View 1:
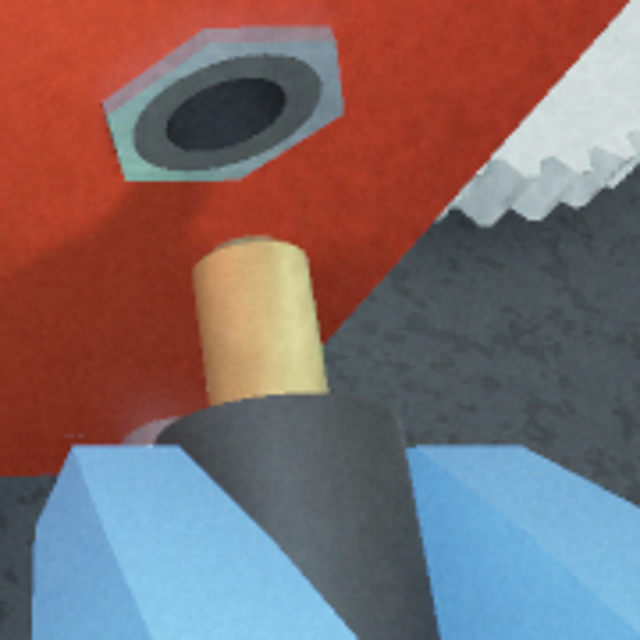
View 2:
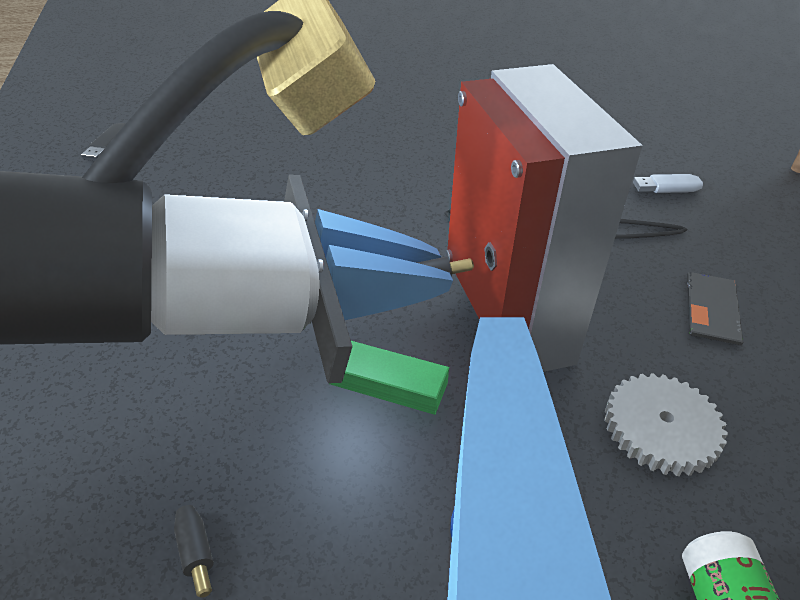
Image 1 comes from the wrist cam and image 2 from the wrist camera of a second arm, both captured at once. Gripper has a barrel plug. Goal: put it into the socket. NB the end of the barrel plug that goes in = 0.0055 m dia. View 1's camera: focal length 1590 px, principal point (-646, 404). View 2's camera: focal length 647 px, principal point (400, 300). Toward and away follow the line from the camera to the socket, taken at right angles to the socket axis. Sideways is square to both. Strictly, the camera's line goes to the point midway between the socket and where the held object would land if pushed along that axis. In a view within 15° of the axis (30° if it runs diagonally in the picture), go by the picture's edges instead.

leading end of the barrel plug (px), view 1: (246, 254)
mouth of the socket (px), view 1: (225, 115)
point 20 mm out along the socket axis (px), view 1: (341, 420)
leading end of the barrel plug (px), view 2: (472, 263)
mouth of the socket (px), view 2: (489, 256)
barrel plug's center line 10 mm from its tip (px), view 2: (451, 268)
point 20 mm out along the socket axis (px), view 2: (447, 263)
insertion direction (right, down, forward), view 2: [0.96, -0.17, 0.21]
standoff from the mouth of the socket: 7.8 mm
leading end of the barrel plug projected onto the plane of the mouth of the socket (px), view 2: (489, 261)
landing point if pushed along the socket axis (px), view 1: (206, 144)

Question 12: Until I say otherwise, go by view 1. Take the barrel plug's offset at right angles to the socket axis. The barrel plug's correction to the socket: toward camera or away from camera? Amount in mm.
Toward camera, 2.1 mm.

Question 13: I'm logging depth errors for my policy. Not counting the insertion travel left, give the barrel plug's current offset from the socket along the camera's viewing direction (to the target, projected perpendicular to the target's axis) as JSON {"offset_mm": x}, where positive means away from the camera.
{"offset_mm": 2.1}

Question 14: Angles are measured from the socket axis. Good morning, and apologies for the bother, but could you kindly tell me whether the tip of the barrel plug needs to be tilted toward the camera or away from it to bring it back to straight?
Away

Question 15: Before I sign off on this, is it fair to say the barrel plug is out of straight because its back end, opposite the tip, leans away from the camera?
Yes

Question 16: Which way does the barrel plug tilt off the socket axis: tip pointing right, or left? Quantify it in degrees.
9° right

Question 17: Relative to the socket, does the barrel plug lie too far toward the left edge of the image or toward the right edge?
It lies too far toward the left edge.

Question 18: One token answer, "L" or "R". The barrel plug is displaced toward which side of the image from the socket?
L

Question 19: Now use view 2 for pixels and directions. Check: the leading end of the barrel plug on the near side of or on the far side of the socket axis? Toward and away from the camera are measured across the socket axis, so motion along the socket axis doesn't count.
far side

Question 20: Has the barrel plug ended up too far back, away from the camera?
Yes

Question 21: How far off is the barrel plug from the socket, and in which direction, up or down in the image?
1.9 mm down

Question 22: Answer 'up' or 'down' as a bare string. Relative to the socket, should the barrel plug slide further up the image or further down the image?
up
